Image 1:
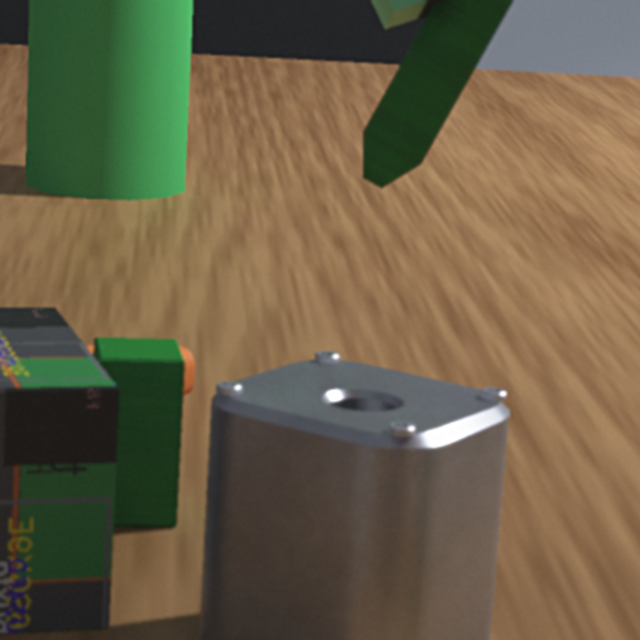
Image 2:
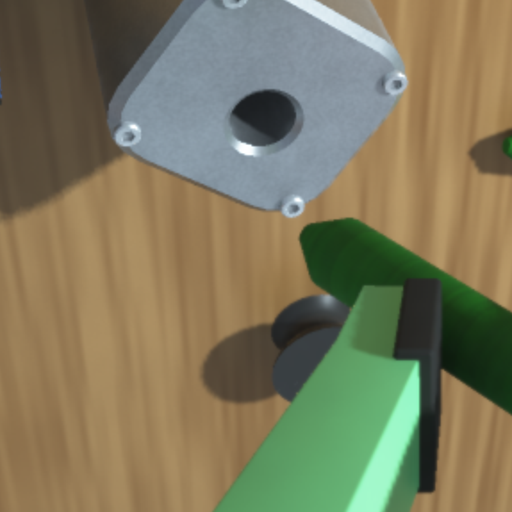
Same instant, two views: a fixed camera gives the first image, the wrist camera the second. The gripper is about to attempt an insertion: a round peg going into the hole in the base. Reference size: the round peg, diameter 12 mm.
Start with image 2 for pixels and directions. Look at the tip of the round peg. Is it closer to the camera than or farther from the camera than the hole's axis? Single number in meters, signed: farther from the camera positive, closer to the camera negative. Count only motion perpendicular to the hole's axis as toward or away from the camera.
-0.0054

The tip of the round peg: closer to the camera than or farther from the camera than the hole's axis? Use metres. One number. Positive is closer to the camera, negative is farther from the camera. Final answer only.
0.0054

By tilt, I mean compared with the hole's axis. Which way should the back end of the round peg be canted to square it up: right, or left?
It should be canted left.

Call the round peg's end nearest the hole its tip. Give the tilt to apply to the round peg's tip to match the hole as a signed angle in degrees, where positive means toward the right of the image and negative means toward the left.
+27.3°

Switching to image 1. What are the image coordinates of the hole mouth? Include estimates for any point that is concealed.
[363, 400]

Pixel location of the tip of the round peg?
[372, 183]

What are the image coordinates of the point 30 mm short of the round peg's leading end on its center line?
[455, 35]

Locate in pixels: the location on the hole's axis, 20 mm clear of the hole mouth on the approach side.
[370, 292]

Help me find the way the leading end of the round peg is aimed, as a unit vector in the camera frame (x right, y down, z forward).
[-0.49, 0.87, 0.09]

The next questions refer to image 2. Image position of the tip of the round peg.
[308, 234]

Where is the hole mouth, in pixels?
[264, 123]

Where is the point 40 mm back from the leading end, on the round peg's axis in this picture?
[491, 349]

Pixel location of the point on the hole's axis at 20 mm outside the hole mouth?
[287, 189]

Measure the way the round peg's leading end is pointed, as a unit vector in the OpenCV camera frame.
[-0.73, -0.36, 0.58]

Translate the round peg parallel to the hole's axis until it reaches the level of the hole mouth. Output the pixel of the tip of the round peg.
[260, 99]

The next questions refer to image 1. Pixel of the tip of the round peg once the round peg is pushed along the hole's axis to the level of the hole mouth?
[357, 392]
